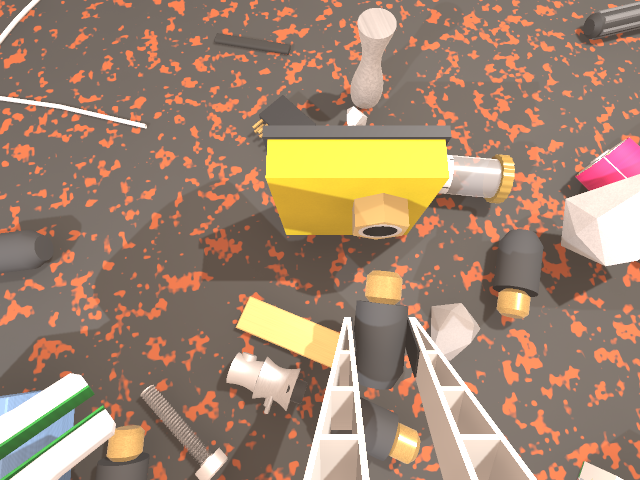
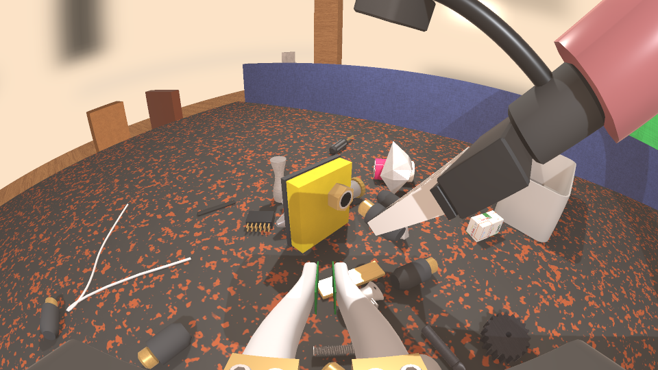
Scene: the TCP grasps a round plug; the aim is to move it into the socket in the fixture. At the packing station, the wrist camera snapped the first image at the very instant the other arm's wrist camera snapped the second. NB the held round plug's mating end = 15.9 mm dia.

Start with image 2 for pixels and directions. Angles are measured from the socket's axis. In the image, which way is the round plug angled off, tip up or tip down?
Tip up
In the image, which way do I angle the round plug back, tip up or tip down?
Tip down
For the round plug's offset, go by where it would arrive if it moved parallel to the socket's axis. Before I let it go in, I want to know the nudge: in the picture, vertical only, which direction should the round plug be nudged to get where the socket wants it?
Down
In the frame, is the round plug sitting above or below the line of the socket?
Above
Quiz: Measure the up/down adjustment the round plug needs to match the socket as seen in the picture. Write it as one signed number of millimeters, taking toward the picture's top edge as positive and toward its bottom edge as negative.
-2 mm
